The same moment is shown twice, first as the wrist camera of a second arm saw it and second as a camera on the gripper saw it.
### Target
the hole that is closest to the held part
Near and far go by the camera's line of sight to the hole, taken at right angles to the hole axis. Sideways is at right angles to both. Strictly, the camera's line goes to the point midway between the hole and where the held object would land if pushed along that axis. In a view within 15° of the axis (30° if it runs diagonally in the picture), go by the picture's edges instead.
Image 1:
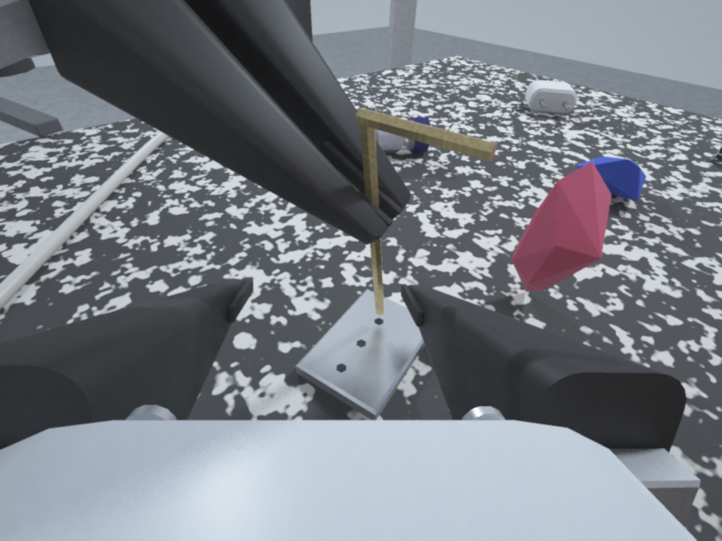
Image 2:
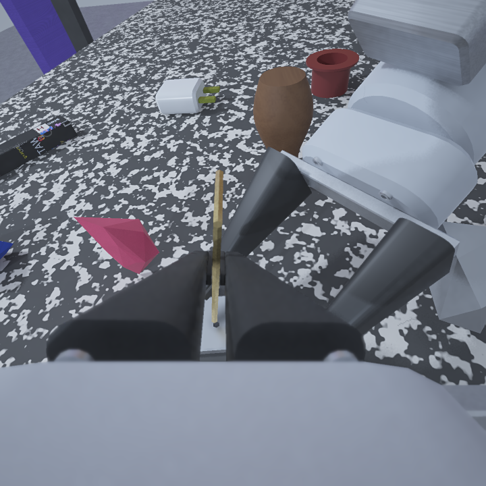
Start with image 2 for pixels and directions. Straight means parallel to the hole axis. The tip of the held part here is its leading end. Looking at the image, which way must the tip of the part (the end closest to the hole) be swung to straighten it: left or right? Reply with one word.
right

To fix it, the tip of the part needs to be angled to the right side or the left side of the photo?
It needs to be angled to the right side.

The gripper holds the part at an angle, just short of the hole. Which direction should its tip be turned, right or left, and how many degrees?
Right, 12 degrees
